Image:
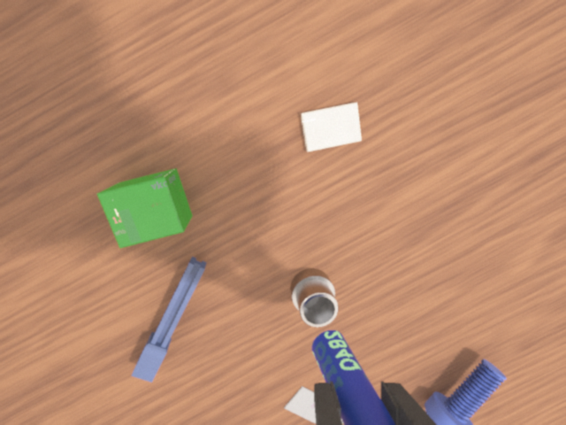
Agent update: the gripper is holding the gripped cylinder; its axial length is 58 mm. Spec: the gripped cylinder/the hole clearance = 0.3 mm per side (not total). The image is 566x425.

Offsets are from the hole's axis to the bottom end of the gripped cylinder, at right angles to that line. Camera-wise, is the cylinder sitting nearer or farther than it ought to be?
farther
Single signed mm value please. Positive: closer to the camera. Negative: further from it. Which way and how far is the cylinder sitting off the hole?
-4.6
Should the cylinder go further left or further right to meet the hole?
right
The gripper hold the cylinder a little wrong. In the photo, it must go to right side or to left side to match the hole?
Right side
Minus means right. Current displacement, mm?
1.7 mm
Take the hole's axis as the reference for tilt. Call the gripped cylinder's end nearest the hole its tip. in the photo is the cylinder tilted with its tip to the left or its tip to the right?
left
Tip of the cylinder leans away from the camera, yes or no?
No
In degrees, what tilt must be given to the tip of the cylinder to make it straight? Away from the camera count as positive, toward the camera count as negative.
+4°
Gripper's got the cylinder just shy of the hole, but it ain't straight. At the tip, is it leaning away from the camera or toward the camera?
Toward
